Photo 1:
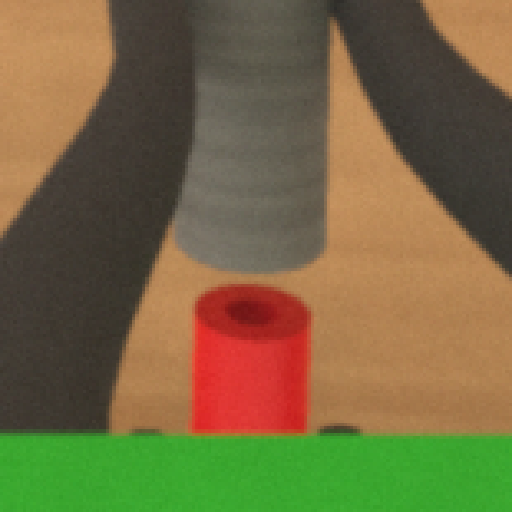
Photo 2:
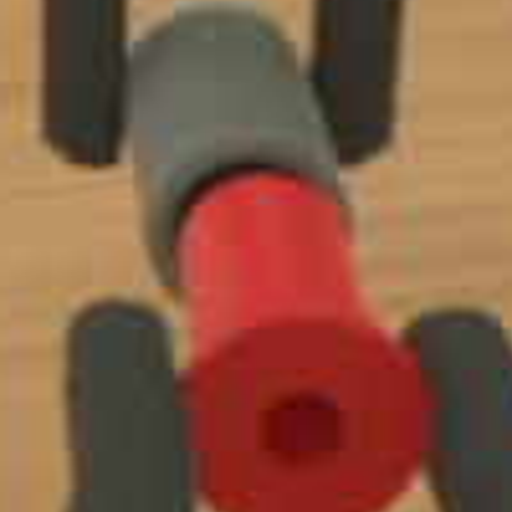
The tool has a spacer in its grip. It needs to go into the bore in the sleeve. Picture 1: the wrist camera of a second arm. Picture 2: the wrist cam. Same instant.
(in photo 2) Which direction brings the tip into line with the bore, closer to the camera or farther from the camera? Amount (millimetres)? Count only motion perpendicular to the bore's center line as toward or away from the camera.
Farther, 1.3 mm
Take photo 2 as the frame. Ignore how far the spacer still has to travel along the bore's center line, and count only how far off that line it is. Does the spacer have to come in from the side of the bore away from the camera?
No
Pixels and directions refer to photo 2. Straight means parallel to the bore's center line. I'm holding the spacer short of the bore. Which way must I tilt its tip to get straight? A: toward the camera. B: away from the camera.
B
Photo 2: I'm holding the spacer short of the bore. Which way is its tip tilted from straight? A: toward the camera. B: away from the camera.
A
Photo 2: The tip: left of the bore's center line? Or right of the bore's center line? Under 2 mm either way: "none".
none
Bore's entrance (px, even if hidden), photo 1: (249, 242)
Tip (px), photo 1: (252, 311)
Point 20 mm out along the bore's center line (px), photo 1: (245, 461)
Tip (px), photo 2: (262, 250)
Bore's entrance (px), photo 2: (249, 234)
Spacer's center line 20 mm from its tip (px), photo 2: (298, 415)
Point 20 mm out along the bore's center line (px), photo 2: (285, 381)
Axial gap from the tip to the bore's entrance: 5.6 mm
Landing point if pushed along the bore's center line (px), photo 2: (252, 213)
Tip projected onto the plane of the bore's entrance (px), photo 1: (253, 249)
